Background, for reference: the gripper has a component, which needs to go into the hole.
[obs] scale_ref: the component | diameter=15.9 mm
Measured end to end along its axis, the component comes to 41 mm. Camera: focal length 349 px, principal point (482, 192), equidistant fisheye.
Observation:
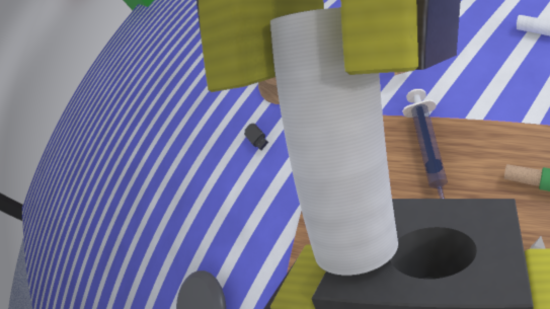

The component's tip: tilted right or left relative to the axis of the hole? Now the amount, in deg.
0.0°
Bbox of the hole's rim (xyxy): [389, 227, 476, 278]
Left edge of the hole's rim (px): (389, 257)
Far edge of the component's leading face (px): (356, 225)
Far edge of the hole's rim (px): (425, 228)
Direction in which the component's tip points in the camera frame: [0.00, 0.89, 0.45]
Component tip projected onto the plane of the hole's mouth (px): (358, 257)
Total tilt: 0.0°
